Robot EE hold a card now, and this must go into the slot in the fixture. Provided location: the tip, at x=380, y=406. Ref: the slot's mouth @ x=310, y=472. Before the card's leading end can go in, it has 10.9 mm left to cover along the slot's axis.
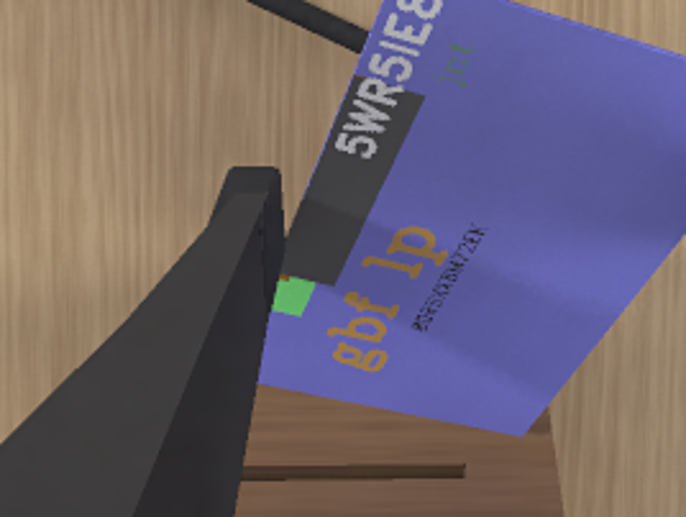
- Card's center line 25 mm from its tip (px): x=430, y=324
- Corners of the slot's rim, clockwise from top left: x=151, y=467, x=466, y=463, x=467, y=478, x=149, y=482
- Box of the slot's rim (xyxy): [149, 463, 467, 482]
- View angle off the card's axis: 37°
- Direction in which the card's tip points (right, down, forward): [-0.35, 0.70, 0.63]
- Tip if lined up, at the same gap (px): x=308, y=442
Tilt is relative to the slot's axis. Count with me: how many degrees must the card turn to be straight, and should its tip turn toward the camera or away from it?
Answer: 2 degrees, away from the camera.
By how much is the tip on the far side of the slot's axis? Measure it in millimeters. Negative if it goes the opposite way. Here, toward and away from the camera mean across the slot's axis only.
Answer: 6.6
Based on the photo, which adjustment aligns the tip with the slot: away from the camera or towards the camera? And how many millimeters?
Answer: 6.6 mm towards
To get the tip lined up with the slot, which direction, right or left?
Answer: Left
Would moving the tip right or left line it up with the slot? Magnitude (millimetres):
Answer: 12.3 mm left
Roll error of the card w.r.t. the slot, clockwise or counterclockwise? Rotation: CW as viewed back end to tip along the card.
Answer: Clockwise
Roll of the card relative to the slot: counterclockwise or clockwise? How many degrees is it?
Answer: 3° clockwise
